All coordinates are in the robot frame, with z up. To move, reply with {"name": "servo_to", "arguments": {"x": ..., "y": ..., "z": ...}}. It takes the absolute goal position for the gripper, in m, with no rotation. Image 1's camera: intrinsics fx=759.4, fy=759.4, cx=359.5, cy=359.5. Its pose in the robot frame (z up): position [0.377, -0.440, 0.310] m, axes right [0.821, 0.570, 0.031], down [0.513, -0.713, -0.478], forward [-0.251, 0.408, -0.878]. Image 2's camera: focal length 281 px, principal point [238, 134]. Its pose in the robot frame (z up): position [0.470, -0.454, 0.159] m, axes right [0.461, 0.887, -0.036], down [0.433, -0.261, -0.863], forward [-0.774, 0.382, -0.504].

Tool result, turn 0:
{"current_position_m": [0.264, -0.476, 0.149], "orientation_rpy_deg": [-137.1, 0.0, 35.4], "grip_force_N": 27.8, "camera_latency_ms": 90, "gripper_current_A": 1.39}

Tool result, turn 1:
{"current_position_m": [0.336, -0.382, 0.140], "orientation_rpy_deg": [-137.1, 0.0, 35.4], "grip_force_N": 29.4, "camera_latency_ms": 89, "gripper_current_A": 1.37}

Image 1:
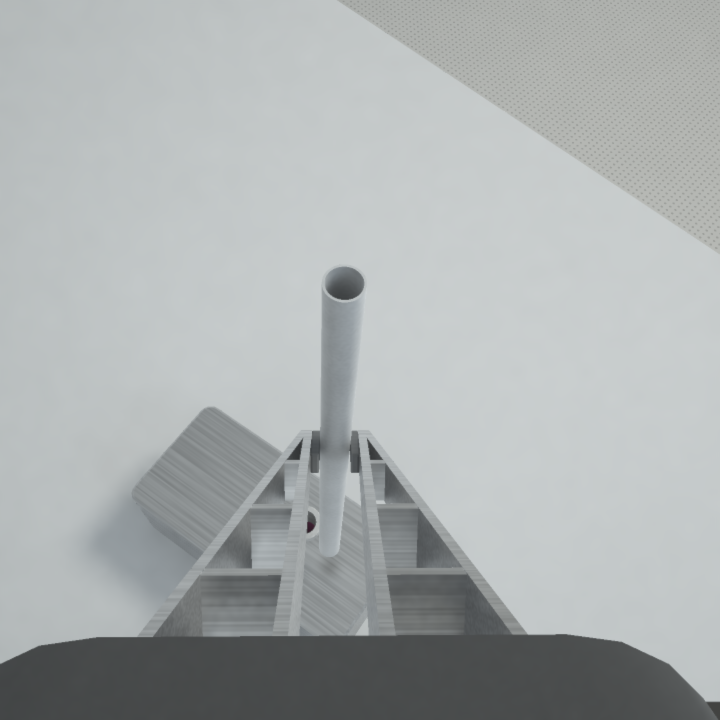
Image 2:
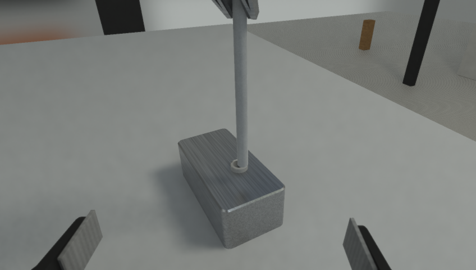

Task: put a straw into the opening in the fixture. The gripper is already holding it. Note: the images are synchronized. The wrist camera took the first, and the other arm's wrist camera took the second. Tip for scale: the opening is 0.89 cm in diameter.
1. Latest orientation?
[-137.1, 0.0, 35.4]

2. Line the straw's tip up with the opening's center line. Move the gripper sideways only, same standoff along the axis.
{"name": "servo_to", "arguments": {"x": 0.321, "y": -0.378, "z": 0.140}}

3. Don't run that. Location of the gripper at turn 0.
[0.264, -0.476, 0.149]
